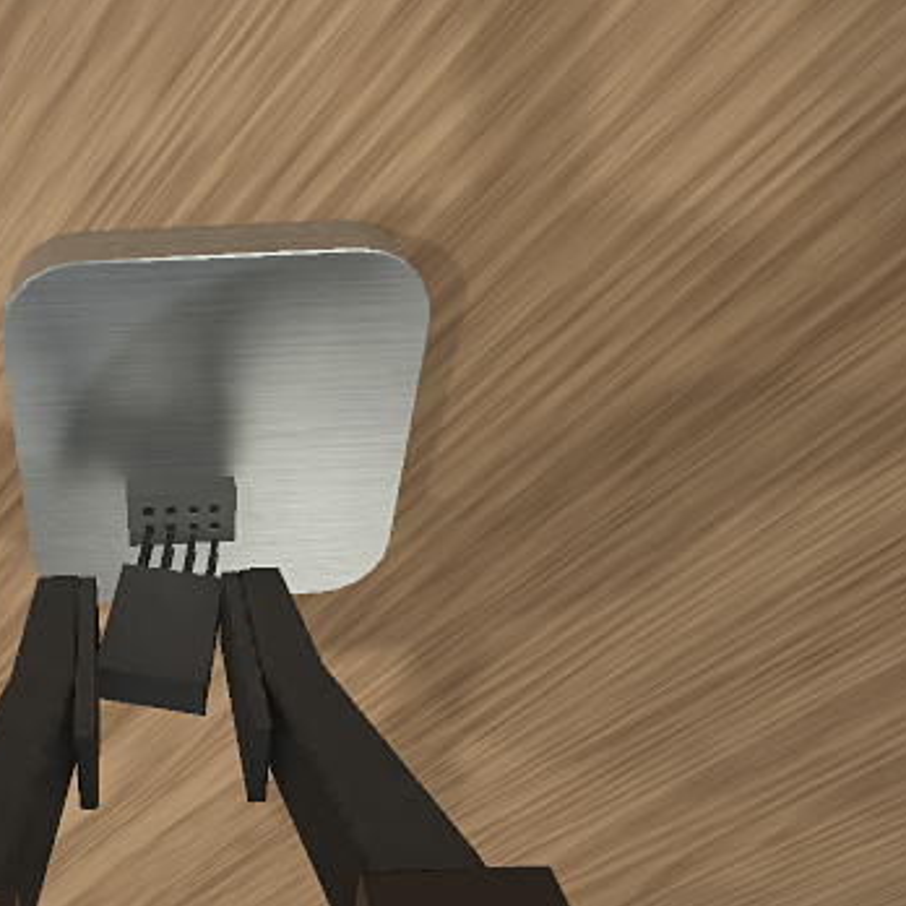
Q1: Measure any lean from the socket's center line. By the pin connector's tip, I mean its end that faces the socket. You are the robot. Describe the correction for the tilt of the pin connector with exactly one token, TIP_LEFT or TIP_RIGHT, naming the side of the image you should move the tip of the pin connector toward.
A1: TIP_LEFT
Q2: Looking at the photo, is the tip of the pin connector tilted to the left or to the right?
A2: To the right.
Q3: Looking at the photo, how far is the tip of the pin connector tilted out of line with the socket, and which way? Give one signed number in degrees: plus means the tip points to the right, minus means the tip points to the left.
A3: 14.3°
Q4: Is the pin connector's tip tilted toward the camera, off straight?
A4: Yes.
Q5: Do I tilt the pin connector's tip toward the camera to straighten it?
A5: No.
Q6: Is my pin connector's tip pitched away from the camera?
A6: No.
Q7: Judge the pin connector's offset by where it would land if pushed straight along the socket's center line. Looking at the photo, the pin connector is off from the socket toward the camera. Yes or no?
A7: No
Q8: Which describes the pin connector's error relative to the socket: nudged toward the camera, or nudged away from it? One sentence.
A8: It's nudged away from the camera.
